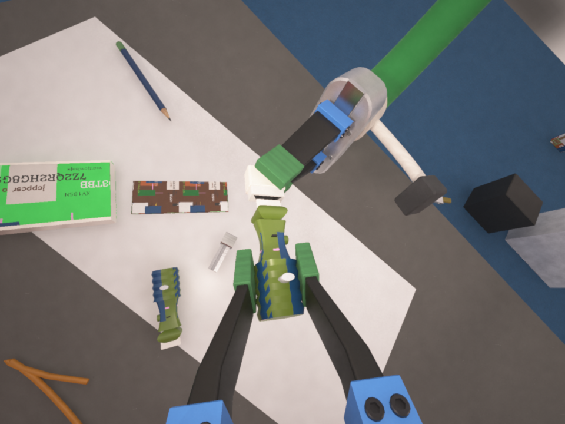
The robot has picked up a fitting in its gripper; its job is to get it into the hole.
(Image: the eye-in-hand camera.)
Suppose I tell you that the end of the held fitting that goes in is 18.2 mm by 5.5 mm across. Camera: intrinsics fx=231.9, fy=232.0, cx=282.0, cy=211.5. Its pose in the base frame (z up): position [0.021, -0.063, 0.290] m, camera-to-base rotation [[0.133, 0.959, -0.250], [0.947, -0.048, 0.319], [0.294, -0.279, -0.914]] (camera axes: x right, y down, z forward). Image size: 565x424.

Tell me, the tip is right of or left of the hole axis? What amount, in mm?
0.0 mm

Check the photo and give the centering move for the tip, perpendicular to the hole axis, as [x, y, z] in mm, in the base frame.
[0.0, 0.0, 0.0]

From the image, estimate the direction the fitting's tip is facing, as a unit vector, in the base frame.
[-0.98, 0.06, -0.21]

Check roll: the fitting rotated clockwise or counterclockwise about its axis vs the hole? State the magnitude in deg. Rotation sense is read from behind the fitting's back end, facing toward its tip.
0.0°

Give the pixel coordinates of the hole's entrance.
(266, 198)

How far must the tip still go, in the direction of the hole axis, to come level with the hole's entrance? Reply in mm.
2.4 mm

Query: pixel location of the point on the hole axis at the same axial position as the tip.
(267, 201)

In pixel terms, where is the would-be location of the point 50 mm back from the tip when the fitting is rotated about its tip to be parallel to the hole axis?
(275, 269)

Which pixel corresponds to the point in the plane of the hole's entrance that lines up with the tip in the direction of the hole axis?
(266, 198)

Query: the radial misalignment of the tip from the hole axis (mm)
0.0 mm
